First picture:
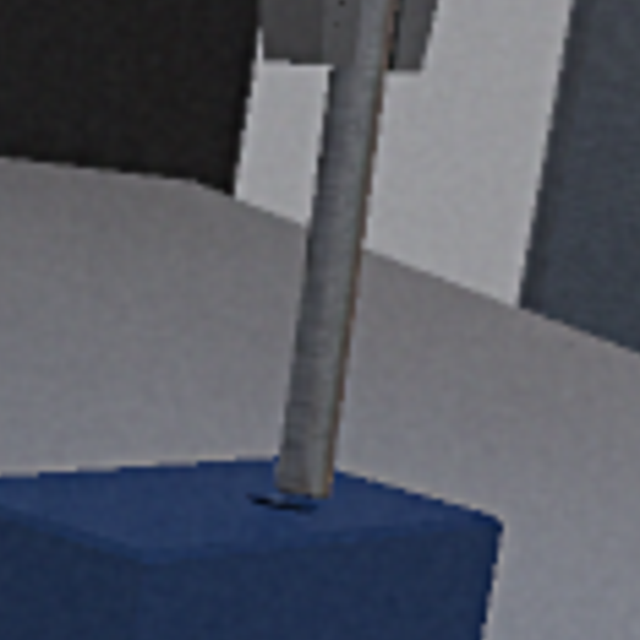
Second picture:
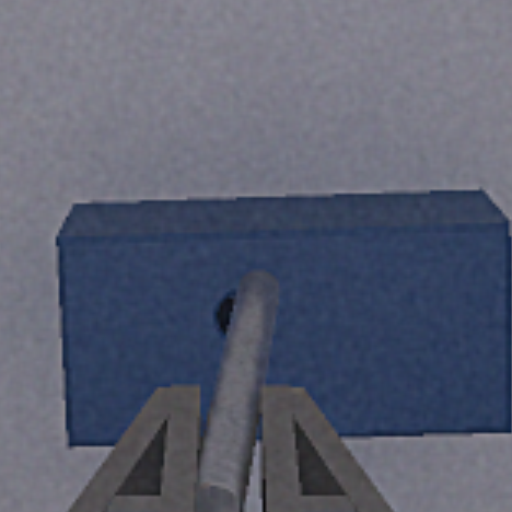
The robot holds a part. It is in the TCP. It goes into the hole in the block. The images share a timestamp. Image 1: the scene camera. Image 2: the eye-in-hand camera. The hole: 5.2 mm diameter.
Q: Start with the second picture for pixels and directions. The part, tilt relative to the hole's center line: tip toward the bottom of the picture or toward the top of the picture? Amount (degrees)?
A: Up, 5°
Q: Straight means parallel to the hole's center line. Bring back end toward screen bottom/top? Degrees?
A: Toward screen top, 5°
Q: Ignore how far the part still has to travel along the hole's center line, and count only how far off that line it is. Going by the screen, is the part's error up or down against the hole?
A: The error is up on the screen.
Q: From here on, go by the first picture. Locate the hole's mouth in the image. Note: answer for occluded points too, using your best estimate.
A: [281, 502]
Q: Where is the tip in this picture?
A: [302, 495]
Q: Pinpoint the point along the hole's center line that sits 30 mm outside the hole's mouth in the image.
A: [344, 130]
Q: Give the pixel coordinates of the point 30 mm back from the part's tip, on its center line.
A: [352, 115]
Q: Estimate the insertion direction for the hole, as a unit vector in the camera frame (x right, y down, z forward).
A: [-0.16, 0.96, 0.21]
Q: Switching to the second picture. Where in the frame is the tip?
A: [259, 289]
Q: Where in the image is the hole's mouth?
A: [241, 317]
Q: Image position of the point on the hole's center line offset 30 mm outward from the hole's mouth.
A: [243, 383]
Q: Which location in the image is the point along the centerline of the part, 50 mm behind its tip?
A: [224, 463]
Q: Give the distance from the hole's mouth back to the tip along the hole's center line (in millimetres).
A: 1 mm
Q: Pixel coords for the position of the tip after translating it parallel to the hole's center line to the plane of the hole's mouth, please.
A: [258, 287]
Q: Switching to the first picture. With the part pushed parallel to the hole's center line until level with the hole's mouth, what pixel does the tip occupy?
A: [299, 513]
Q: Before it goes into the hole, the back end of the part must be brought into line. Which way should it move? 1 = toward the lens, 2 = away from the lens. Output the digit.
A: 1
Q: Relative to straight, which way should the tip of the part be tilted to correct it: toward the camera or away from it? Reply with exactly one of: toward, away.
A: away
